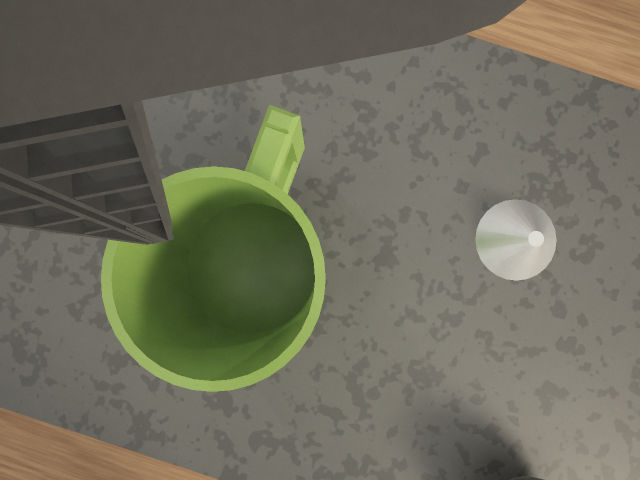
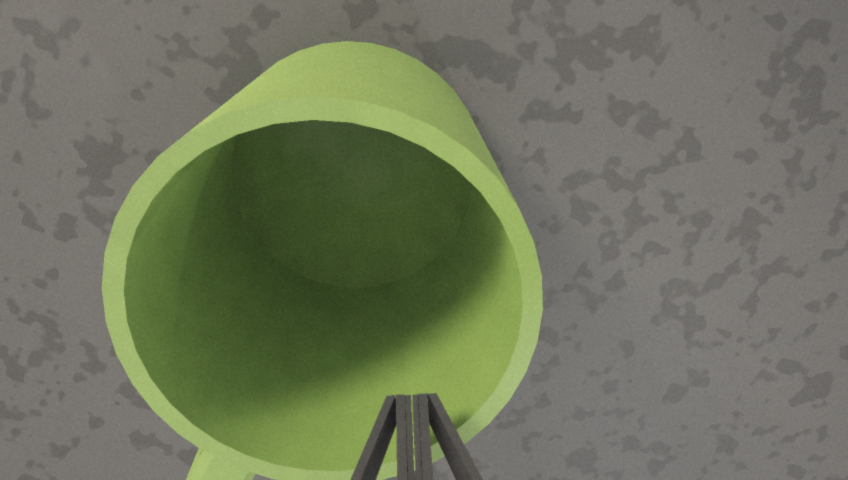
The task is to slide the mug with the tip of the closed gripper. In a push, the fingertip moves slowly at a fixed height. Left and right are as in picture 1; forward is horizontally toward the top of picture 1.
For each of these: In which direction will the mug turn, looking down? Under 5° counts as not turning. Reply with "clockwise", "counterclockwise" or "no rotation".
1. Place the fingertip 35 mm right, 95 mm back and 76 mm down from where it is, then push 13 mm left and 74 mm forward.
no rotation
